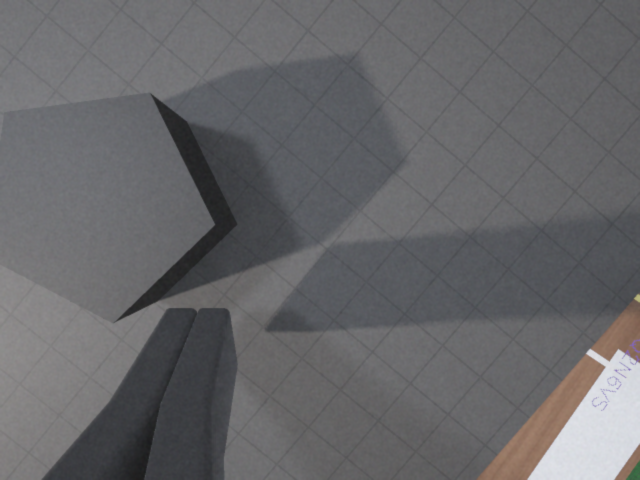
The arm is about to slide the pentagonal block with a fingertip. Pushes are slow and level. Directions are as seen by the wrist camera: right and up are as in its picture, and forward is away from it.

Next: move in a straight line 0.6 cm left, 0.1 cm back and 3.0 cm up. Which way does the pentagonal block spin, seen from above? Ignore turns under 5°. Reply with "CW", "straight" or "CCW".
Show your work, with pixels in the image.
The push goes from (203, 339) to (179, 237).
In the image, it goes mostly up.
The center of mass is at (121, 205). Projected to the push's height, it's at (114, 204).
The push's line passes right of the center of mass.
Pushing up, right of the center of mass, turns it counterclockwise.
Answer: CCW
